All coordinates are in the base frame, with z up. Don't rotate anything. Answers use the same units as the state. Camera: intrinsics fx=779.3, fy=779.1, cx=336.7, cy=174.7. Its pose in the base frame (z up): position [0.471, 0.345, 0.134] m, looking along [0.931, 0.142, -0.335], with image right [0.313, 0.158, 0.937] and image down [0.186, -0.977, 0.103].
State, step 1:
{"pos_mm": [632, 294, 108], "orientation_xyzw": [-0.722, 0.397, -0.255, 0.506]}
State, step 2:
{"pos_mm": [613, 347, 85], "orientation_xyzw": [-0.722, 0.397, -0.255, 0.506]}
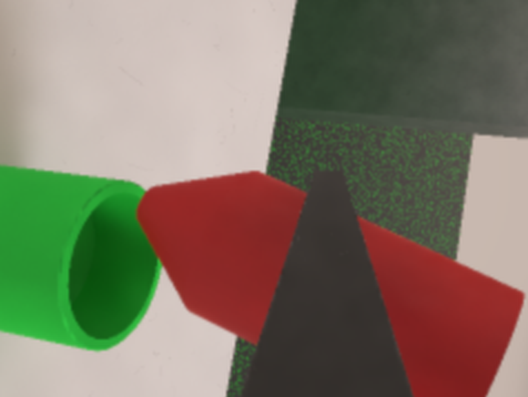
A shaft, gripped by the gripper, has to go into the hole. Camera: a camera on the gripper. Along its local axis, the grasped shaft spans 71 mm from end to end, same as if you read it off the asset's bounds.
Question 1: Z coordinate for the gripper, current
85 mm
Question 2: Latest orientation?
[-0.722, 0.397, -0.255, 0.506]
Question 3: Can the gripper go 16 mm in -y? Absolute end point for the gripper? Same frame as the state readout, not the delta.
[613, 331, 85]
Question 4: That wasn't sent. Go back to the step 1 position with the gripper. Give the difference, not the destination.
[19, -53, 23]
